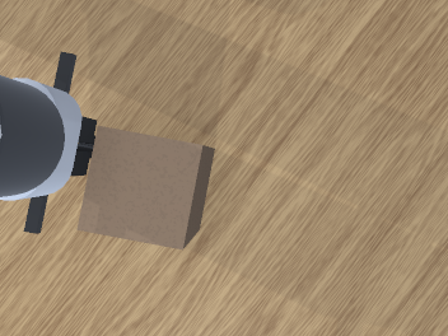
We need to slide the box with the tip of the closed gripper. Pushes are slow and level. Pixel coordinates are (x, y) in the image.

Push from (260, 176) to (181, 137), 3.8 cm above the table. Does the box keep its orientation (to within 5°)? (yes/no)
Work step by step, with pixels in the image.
In the image, it goes mostly left.
The center of mass is at (155, 183).
The push's line passes above the center of mass.
Pushing left, above the center of mass, turns it counterclockwise.
Answer: no
